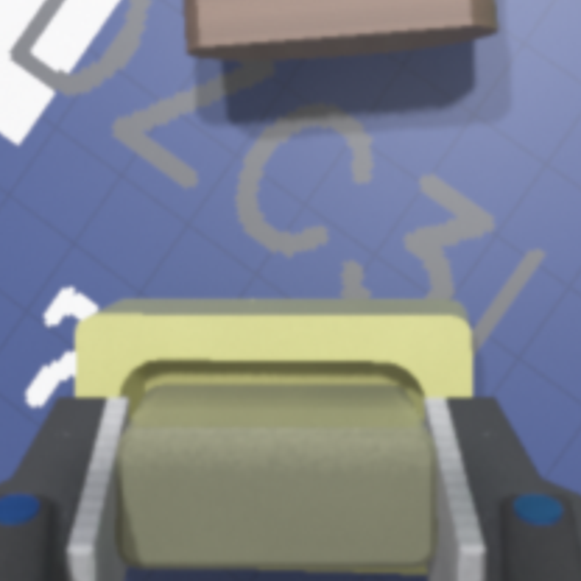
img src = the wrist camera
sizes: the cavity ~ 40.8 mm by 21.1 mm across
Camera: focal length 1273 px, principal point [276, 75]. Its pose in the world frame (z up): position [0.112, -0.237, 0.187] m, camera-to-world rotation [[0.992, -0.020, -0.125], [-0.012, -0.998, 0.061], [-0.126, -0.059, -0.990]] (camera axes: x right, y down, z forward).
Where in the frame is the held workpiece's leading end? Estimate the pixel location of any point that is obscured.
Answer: [276, 441]
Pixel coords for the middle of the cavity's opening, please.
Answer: [270, 441]
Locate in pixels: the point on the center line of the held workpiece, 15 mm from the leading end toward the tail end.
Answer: [276, 470]
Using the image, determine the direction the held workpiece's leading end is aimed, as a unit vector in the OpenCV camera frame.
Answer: [0.00, 0.07, 1.00]
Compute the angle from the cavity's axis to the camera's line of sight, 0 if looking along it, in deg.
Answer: 15
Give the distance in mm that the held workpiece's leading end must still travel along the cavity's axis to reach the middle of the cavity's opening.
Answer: Can't tell exactly from nearly end-on: about 0 to 10 mm. A side view would settle it.
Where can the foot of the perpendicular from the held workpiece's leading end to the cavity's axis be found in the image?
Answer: [267, 447]
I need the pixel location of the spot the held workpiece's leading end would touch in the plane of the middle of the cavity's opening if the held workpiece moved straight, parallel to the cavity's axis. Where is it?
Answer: [279, 436]
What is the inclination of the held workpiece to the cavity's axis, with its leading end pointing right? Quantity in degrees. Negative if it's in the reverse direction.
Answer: -7
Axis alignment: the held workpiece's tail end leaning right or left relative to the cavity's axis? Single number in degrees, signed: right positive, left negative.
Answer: +7
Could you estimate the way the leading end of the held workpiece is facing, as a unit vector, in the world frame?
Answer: [-0.13, -0.01, -0.99]
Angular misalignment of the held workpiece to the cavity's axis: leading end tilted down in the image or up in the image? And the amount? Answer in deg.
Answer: 0°
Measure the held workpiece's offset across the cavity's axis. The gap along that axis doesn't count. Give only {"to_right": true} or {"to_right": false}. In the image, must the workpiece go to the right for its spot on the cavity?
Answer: {"to_right": false}
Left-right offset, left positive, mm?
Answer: -1.2 mm
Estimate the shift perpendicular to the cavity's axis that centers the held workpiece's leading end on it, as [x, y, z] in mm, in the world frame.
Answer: [-1.2, -0.7, 0.0]
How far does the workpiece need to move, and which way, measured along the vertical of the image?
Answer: 0.7 mm toward the bottom
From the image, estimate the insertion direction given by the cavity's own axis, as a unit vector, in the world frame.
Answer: [0.00, 0.00, -1.00]
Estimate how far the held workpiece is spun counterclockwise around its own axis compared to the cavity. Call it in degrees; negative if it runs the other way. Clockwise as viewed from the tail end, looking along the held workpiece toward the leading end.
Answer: -1
